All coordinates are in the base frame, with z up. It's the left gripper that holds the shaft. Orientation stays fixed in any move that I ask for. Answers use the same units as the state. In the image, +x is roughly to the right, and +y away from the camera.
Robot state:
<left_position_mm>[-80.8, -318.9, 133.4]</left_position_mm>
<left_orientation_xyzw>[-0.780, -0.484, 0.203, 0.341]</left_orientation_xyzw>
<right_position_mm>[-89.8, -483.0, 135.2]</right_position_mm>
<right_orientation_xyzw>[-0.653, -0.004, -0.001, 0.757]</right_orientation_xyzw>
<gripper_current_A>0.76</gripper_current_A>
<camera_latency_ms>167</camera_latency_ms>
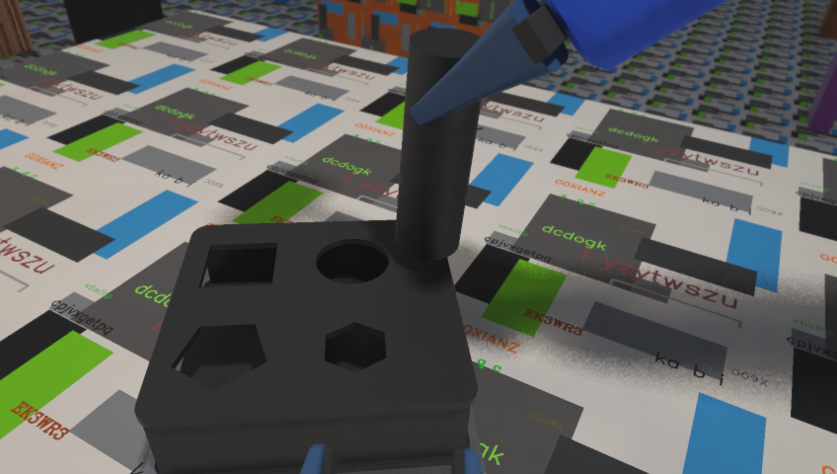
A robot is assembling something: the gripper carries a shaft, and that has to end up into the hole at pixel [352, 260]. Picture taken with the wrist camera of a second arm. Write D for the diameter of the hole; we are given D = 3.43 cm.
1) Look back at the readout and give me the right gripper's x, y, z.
[-89.8, -483.0, 135.2]
